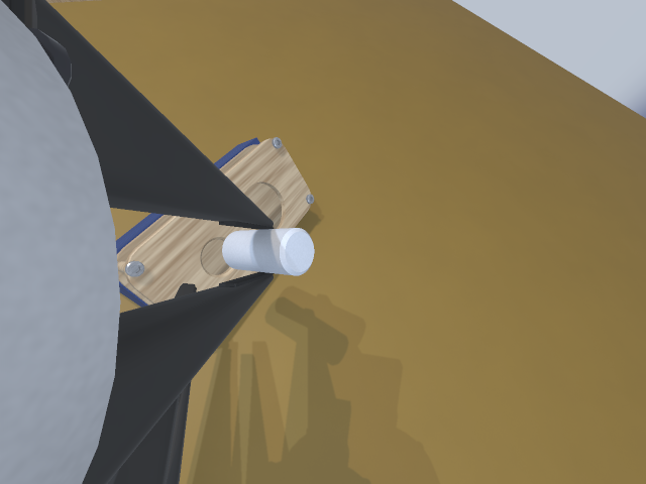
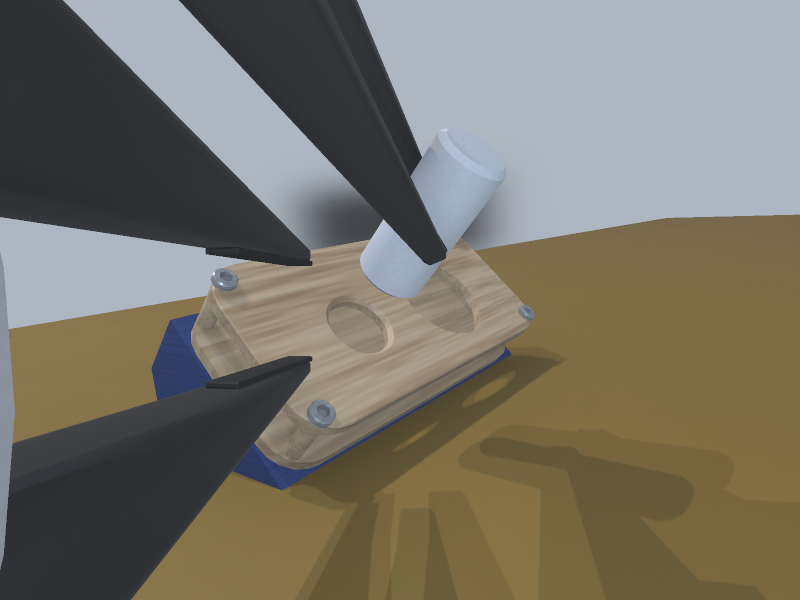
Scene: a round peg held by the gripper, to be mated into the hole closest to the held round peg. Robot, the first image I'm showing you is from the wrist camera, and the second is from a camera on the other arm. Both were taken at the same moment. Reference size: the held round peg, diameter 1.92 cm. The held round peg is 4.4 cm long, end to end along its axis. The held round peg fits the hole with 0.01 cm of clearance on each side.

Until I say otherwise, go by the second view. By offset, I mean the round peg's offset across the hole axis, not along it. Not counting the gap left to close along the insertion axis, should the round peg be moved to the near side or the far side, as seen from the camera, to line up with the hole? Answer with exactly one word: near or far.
near
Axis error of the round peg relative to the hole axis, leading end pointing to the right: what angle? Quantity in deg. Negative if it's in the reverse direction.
0
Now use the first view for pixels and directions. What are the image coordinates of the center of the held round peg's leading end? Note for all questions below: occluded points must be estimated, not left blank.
[238, 250]
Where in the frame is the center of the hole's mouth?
[220, 257]
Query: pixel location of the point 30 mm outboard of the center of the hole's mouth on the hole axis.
[254, 259]
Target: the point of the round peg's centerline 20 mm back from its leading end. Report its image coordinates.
[263, 250]
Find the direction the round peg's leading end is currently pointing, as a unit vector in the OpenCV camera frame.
[-0.76, 0.00, 0.65]
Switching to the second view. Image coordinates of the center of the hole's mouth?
[360, 324]
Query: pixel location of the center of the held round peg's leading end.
[388, 276]
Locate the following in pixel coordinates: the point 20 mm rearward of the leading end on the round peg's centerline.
[424, 223]
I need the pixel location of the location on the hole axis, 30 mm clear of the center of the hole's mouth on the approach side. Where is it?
[411, 251]
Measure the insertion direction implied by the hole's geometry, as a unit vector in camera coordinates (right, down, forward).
[-0.49, 0.66, 0.57]
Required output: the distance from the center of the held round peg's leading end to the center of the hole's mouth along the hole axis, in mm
16.8
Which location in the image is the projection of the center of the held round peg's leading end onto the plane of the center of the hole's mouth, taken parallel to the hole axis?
[361, 314]
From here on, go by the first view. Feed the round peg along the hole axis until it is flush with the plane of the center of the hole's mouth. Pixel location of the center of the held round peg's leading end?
[220, 249]
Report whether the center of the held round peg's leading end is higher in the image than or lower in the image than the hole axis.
higher
